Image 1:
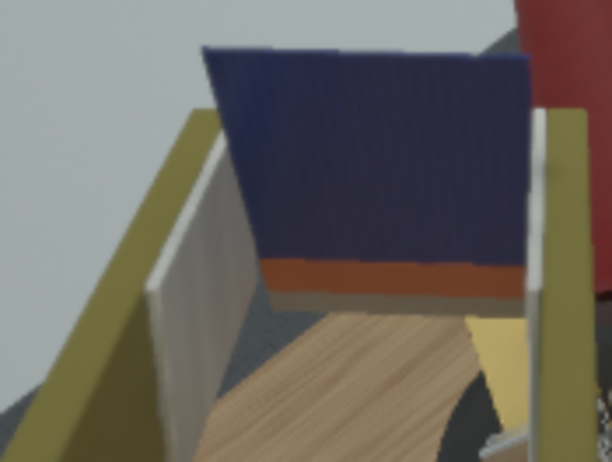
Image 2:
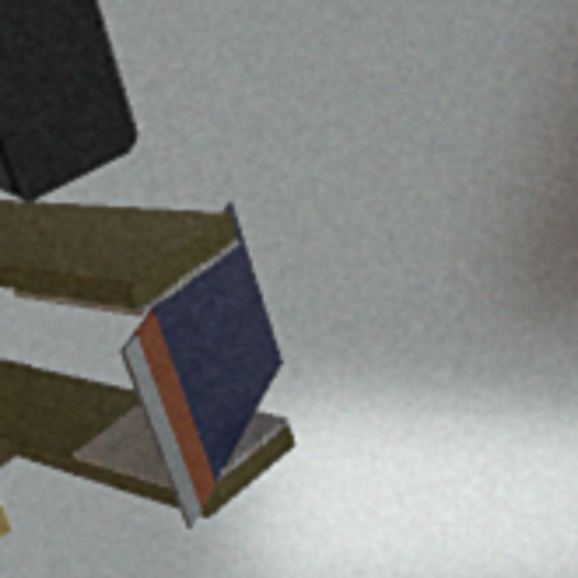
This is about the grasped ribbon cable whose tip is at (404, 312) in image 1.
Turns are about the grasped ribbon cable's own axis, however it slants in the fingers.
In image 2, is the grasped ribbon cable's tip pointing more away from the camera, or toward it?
toward
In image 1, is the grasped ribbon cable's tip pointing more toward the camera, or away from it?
away
